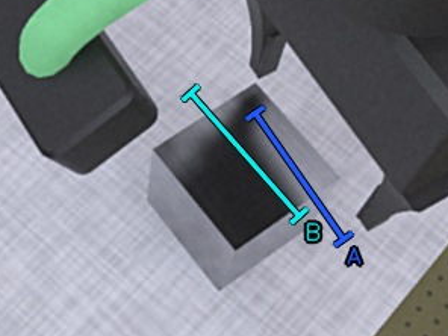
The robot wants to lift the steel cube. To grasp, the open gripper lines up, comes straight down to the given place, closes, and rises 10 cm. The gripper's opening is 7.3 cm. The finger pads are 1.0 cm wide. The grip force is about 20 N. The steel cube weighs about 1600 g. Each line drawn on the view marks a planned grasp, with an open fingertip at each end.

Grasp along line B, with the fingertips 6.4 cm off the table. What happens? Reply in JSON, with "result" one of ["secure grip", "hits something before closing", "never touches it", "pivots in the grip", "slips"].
{"result": "never touches it"}
